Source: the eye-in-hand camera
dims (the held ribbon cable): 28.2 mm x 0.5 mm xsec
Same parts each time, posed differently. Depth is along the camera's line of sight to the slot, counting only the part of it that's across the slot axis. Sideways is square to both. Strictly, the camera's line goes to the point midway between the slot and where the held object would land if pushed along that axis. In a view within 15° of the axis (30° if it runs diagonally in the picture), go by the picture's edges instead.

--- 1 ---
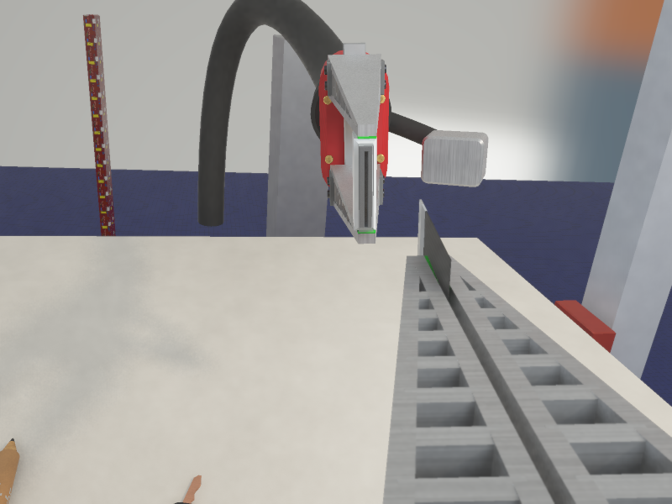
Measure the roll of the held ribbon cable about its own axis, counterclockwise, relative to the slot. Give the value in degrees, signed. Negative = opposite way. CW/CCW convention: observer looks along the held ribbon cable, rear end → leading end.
0.0

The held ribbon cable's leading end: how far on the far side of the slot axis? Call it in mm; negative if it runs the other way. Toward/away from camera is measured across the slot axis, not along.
3.7

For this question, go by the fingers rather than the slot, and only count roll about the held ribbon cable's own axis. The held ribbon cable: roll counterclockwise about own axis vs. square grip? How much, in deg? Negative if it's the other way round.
0.0

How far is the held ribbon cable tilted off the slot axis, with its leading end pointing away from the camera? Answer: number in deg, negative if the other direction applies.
0.0

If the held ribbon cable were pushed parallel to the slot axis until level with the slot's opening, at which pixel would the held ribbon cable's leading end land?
[396, 191]

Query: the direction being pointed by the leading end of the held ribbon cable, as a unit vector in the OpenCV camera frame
[-0.01, -0.38, 0.93]

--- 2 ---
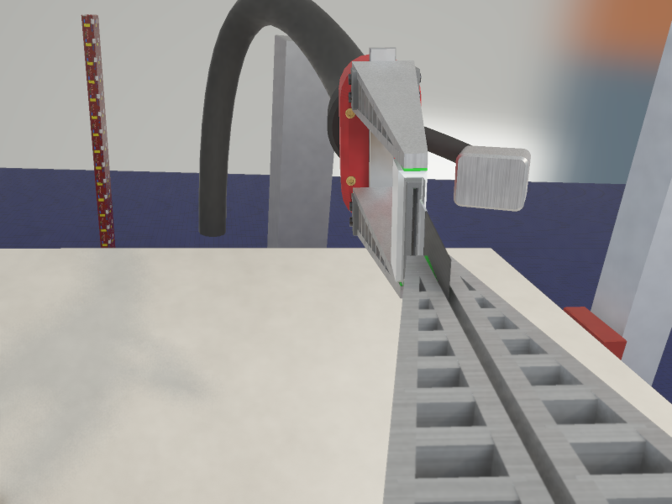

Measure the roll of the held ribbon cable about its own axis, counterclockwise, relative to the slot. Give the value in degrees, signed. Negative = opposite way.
0.0

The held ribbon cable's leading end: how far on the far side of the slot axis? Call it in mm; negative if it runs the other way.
0.0

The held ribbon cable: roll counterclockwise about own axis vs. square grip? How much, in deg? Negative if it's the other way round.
0.0

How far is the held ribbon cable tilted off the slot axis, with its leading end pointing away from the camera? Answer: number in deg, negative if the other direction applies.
0.0

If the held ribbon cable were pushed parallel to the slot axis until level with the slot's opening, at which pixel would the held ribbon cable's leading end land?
[413, 236]

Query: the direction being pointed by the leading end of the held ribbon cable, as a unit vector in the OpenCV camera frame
[-0.01, -0.38, 0.93]

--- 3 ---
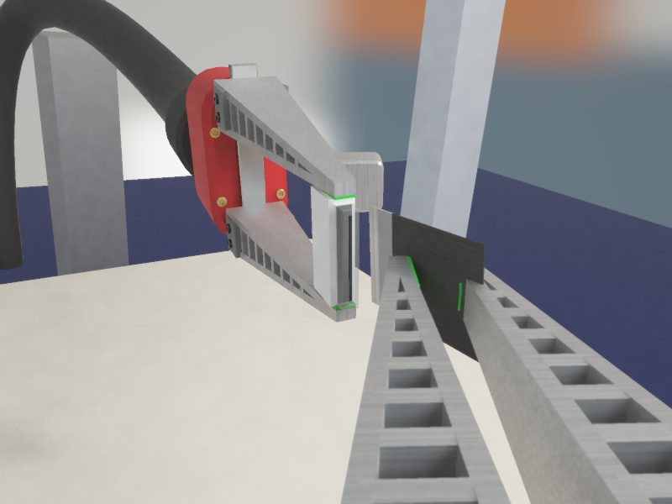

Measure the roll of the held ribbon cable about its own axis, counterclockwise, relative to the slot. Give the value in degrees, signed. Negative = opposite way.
0.0

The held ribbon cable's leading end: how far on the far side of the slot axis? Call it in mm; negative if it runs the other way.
-5.1

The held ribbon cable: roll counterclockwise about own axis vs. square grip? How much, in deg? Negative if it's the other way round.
2.0

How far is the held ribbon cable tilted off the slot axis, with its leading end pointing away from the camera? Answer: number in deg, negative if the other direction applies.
-3.6

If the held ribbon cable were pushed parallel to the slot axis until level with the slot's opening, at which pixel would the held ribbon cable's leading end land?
[352, 238]

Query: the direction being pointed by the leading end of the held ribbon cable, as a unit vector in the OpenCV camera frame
[-0.53, -0.26, 0.81]

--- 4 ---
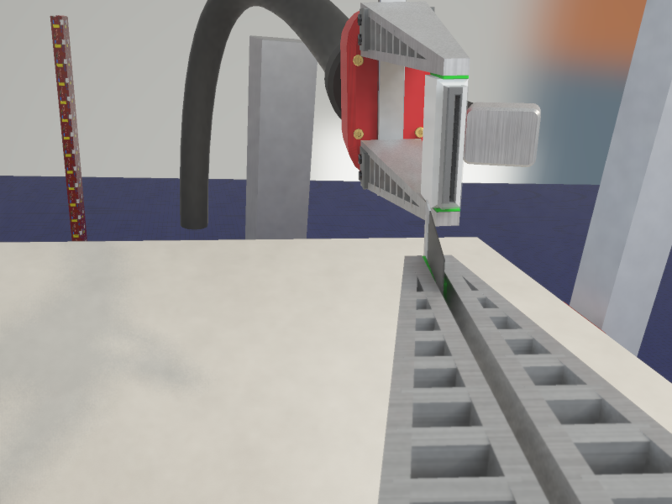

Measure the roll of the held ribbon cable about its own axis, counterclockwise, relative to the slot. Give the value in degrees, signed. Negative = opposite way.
0.0

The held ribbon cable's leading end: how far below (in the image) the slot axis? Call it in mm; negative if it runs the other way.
26.4

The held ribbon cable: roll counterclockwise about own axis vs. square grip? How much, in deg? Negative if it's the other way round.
0.0

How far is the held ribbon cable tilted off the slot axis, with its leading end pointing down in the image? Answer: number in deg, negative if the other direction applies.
-0.7

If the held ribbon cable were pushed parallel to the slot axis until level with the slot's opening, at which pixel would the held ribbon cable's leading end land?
[421, 242]

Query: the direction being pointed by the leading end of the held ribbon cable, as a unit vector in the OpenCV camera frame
[0.06, -0.38, 0.92]

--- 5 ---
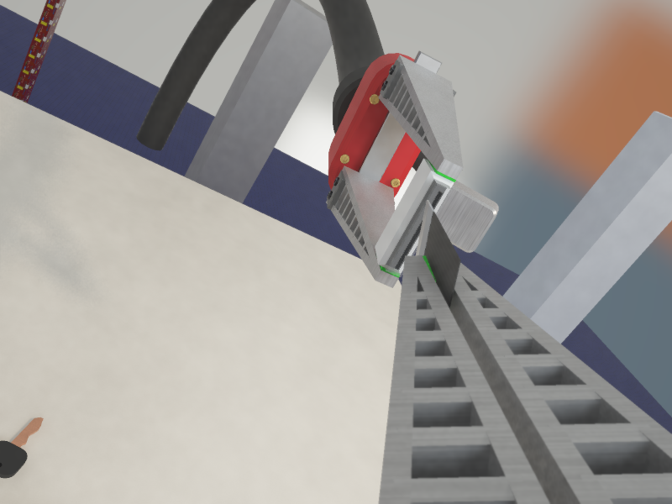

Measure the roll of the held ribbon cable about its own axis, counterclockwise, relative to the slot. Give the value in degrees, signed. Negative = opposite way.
18.1

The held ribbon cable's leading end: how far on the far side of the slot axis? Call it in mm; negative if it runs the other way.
-4.7

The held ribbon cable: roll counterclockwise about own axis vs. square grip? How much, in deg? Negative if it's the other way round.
-8.6

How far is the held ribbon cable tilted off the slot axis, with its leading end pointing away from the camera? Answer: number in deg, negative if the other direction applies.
1.5

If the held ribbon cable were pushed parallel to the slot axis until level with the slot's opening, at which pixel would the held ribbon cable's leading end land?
[408, 221]

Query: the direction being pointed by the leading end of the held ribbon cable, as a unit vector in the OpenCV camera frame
[-0.01, -0.38, 0.93]

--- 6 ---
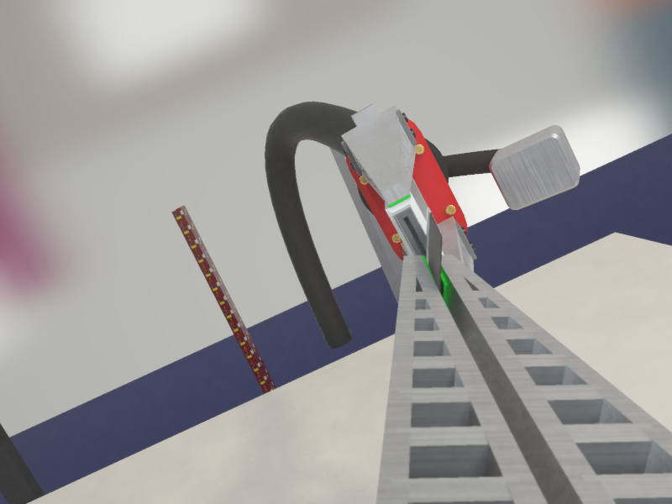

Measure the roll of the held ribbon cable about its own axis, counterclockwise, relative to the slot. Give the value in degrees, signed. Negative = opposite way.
-28.6

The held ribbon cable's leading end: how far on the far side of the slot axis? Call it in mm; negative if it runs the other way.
-2.0

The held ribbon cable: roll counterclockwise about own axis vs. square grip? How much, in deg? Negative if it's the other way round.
-0.4

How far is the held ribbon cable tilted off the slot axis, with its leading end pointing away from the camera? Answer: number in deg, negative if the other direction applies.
1.8

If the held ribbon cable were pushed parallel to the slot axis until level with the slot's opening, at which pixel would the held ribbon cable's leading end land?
[426, 256]

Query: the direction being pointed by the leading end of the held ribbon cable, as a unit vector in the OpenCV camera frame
[0.09, -0.22, 0.97]

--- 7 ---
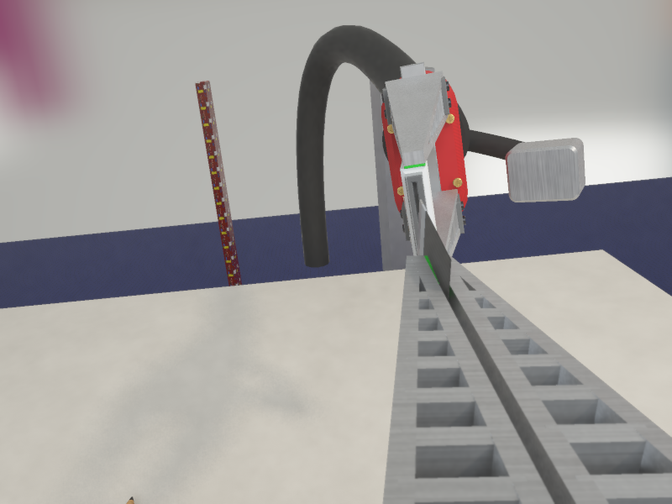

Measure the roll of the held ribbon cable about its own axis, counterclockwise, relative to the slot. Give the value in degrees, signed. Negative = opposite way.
-10.0

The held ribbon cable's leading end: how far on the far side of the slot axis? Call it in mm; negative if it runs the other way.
-2.0

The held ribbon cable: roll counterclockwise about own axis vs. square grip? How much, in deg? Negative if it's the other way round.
0.0

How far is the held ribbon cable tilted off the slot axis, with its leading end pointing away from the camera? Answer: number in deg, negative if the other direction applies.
-2.4

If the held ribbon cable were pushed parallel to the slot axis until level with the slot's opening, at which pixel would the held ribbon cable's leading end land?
[419, 219]

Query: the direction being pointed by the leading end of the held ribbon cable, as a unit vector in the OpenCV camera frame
[-0.01, -0.38, 0.93]

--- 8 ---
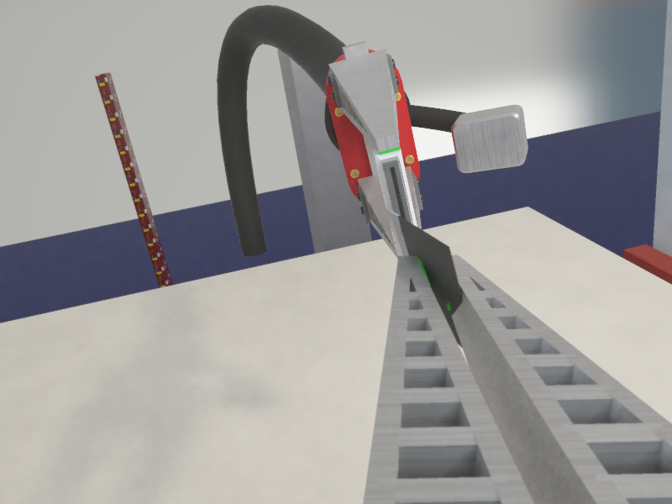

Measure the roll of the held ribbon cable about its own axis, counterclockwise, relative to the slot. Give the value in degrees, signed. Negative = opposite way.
2.4

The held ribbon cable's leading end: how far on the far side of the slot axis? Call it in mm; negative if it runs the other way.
2.5

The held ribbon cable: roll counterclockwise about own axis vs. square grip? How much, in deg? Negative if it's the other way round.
16.6

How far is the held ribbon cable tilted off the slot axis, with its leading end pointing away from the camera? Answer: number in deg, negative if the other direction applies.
2.2

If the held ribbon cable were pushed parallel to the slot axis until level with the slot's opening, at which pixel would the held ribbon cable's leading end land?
[390, 222]

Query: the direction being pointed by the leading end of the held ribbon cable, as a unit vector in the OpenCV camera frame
[-0.22, -0.26, 0.94]
